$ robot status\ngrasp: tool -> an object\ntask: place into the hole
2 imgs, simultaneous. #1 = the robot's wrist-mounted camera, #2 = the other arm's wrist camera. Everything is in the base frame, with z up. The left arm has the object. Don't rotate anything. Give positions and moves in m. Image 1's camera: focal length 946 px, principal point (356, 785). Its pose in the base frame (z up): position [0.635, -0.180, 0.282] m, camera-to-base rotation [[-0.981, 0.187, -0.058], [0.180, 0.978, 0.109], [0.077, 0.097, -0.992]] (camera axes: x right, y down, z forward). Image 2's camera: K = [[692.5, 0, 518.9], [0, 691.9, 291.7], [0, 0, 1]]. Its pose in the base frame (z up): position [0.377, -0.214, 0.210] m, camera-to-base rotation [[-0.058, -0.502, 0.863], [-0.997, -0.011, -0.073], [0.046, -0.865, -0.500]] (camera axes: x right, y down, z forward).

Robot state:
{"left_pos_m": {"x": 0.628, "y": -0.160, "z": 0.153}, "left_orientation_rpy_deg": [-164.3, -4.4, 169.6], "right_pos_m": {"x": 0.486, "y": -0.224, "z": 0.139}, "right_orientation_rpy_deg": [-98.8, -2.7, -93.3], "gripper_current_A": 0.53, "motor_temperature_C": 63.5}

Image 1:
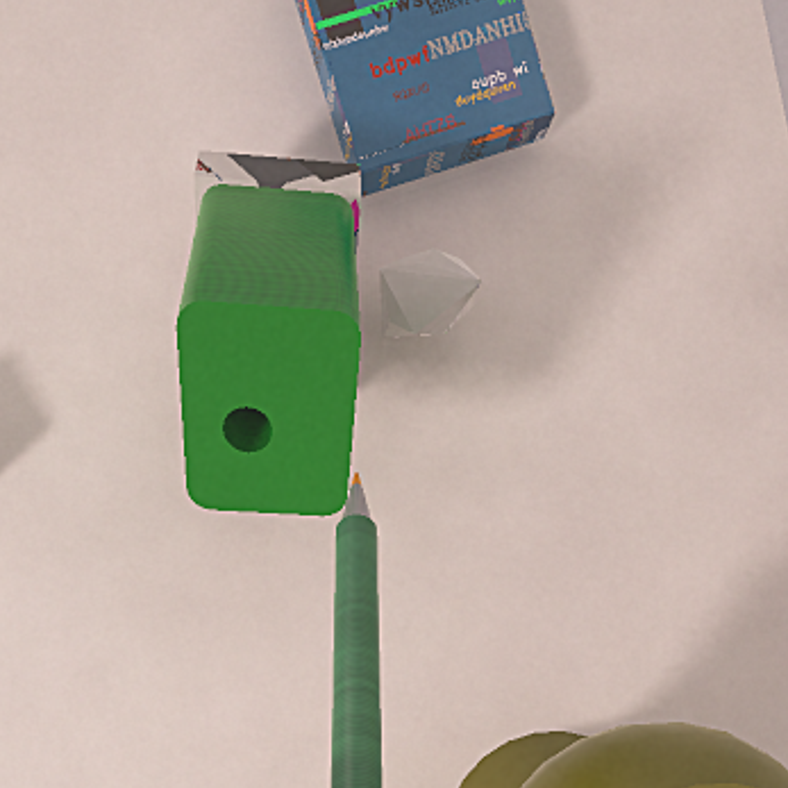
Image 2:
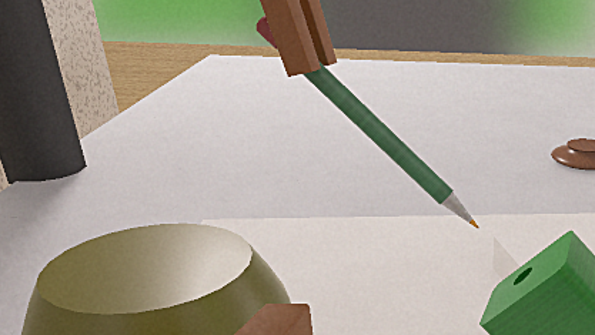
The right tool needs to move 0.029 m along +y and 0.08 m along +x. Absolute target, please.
{"x": 0.566, "y": -0.195, "z": 0.139}
